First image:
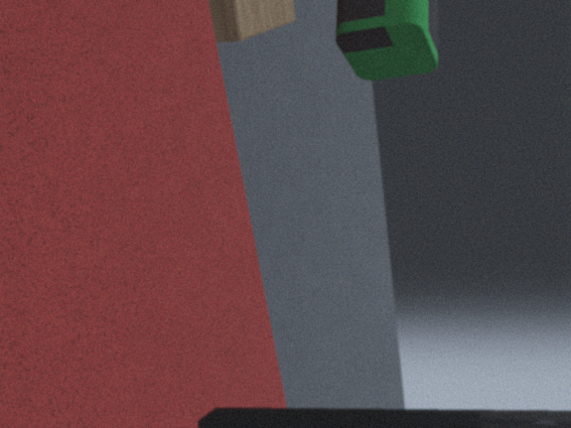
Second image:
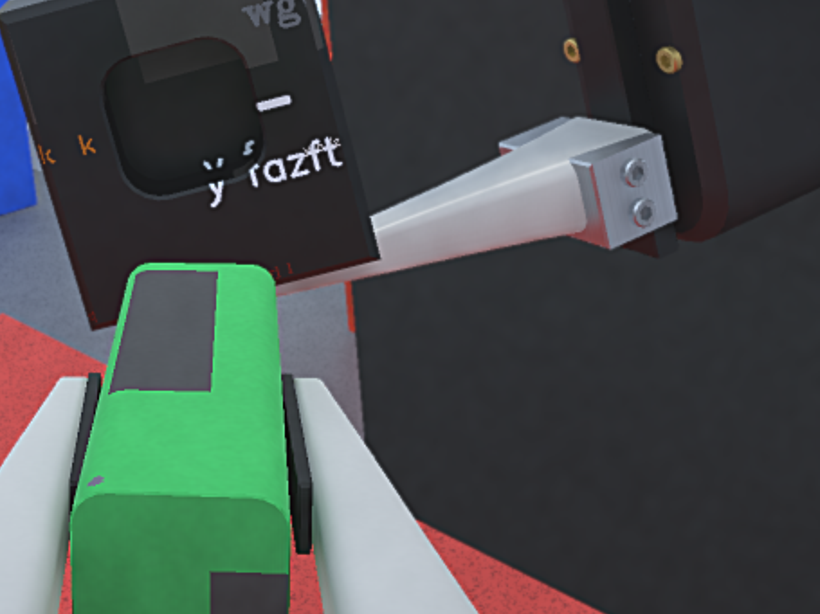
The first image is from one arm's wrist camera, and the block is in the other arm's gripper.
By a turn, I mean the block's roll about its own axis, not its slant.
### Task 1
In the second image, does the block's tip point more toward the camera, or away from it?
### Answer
away
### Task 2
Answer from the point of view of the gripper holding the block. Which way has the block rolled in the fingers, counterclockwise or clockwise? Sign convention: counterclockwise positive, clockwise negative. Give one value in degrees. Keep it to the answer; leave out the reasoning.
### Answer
0
